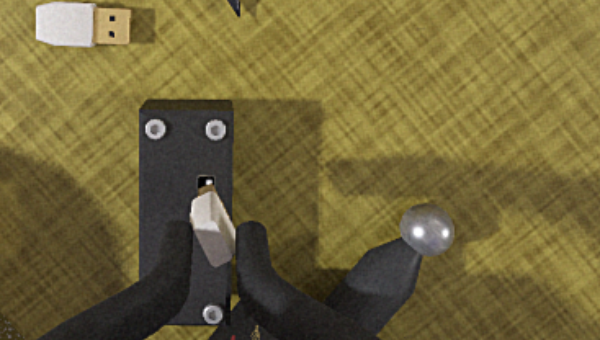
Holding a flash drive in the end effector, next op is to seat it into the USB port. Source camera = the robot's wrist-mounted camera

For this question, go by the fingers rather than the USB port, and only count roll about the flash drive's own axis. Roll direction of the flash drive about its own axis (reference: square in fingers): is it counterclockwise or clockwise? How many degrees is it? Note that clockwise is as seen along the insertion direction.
Counterclockwise, 27°
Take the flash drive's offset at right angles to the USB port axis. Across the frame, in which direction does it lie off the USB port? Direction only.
right
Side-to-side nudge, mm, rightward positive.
-3 mm
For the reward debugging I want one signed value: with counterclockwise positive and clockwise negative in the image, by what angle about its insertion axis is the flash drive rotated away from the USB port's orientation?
27°
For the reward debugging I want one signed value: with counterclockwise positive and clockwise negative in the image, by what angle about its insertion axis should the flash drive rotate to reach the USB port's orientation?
-27°
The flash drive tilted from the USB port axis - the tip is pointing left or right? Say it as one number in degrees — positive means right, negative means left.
0
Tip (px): (214, 203)
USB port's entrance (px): (206, 196)
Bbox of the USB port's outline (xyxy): [197, 176, 214, 216]
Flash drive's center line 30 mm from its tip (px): (213, 242)
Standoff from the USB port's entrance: 6 mm
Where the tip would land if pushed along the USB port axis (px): (214, 196)
